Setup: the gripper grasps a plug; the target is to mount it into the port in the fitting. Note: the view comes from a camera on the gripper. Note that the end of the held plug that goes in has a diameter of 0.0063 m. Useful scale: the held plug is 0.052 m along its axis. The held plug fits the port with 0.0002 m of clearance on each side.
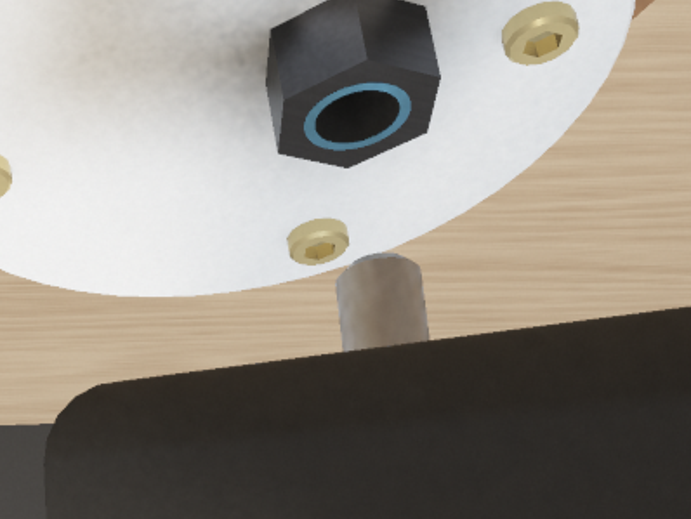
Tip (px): (376, 267)
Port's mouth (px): (357, 116)
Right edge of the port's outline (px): (399, 105)
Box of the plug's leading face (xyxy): [346, 252, 406, 281]

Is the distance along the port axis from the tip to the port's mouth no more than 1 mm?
No
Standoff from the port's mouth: 16 mm
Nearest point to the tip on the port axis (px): (391, 291)
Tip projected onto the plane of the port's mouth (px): (342, 89)

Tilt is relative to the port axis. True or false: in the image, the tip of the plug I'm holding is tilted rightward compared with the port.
True

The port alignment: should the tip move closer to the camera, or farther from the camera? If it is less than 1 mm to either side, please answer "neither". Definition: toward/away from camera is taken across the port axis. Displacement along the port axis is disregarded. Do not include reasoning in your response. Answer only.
Farther

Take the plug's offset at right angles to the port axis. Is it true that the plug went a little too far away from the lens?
No
